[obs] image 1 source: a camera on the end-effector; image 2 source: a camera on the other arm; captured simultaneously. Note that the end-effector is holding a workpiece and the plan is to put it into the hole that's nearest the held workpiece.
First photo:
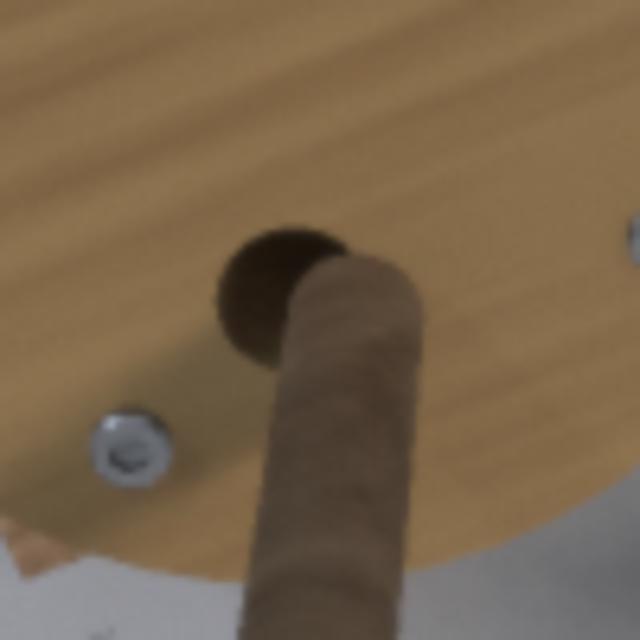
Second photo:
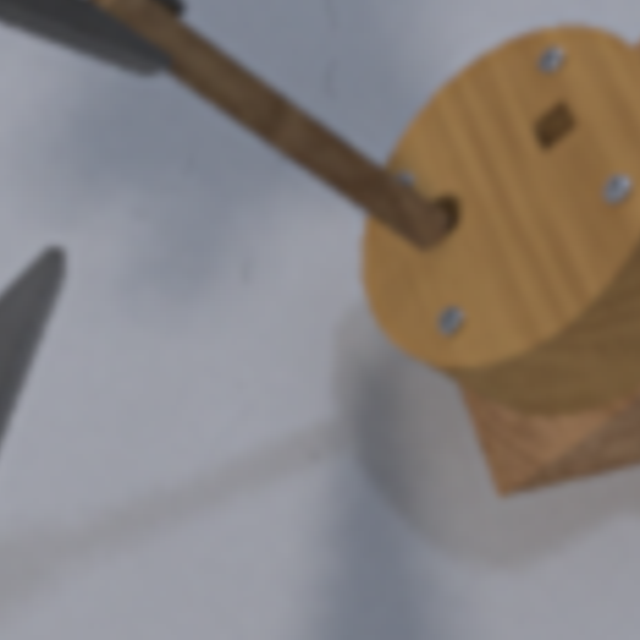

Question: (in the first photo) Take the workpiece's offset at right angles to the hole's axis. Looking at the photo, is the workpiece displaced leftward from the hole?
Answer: No
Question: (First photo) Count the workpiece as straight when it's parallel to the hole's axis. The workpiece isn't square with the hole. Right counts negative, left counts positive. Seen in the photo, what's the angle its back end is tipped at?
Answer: 2°
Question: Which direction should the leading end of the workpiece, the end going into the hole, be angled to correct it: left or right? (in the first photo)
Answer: left
